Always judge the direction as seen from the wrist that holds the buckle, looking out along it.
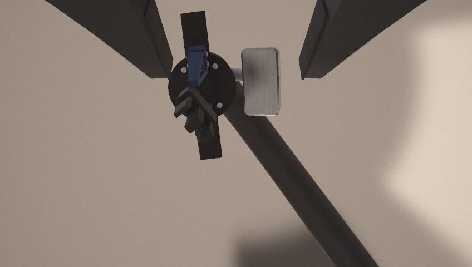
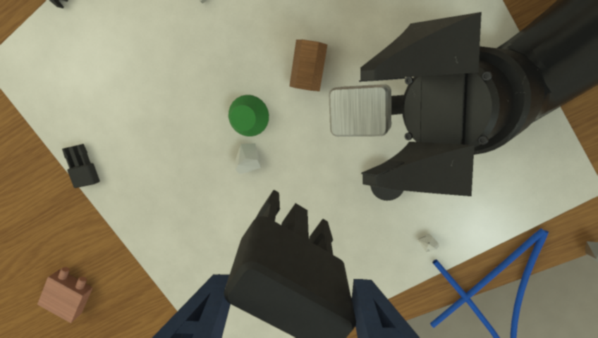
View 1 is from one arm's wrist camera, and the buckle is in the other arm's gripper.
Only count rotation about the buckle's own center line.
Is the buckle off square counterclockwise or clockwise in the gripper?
clockwise
